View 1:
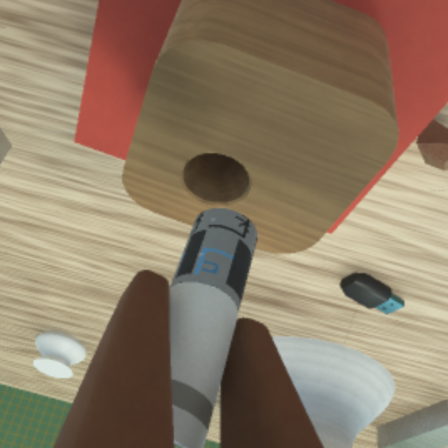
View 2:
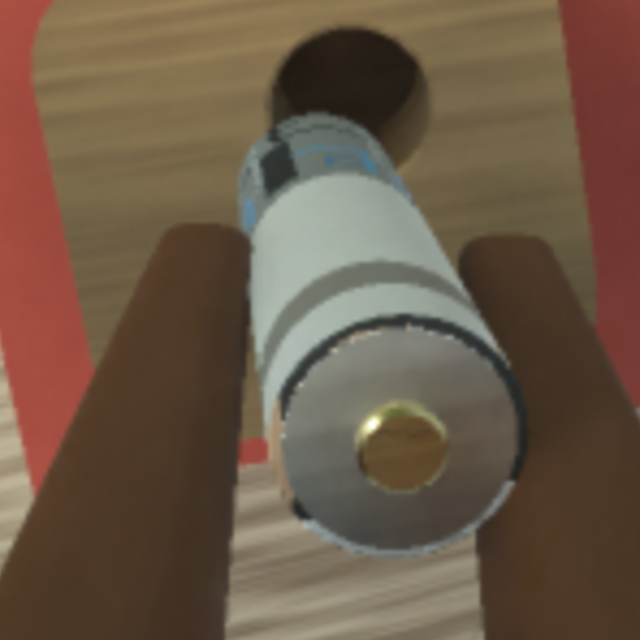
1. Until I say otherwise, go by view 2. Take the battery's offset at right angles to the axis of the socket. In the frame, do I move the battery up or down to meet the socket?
up
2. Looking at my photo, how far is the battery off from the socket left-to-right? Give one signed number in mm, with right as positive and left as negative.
-3.5 mm
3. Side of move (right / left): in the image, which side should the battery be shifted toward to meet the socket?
Right
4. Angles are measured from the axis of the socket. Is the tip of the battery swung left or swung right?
It's swung left.
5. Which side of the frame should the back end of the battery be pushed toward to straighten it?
Left
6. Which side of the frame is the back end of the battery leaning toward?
Right
